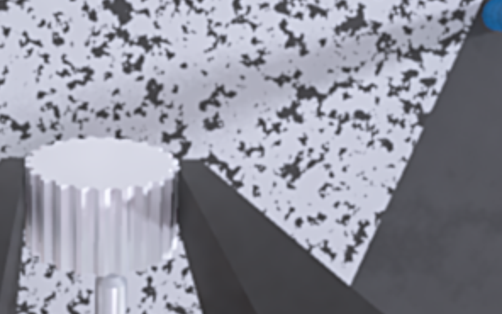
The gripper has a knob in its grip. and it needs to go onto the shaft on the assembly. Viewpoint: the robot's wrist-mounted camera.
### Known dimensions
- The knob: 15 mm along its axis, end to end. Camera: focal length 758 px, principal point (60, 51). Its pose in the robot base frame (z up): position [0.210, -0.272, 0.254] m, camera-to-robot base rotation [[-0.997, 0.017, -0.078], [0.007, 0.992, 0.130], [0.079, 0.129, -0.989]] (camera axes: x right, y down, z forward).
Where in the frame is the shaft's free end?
(111, 273)

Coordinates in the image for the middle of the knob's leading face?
(100, 239)

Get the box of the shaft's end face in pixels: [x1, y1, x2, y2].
[101, 269, 120, 278]

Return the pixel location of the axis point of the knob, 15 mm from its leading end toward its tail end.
(101, 162)

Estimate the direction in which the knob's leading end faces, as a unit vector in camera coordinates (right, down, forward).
[0.00, 0.98, 0.21]

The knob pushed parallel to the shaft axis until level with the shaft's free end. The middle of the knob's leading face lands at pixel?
(99, 280)

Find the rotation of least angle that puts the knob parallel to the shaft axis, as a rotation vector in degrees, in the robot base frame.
[0, 0, 0]

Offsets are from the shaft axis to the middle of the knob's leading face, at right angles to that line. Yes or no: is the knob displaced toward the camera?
Yes

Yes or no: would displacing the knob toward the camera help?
No

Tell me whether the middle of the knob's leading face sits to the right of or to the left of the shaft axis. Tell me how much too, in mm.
left, 2 mm

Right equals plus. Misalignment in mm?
-2 mm

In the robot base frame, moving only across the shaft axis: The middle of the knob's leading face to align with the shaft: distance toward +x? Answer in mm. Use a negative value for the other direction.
-2

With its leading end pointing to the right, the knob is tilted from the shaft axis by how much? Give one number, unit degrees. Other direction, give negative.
0.0

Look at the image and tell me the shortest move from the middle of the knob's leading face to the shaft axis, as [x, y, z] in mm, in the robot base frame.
[-2.4, -0.2, -2.2]
